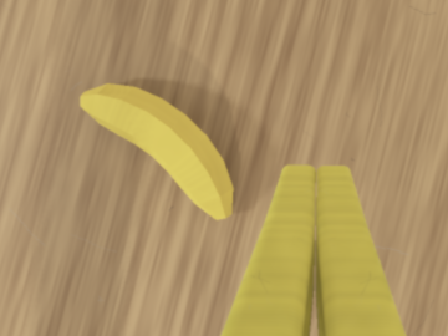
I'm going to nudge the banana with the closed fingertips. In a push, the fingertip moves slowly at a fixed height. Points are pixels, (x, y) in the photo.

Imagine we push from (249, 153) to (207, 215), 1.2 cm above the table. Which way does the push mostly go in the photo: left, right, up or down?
down

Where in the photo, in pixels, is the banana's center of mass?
(165, 141)

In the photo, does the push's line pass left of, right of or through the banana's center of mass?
Right of it

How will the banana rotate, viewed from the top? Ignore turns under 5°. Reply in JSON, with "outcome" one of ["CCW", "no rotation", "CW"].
{"outcome": "CW"}
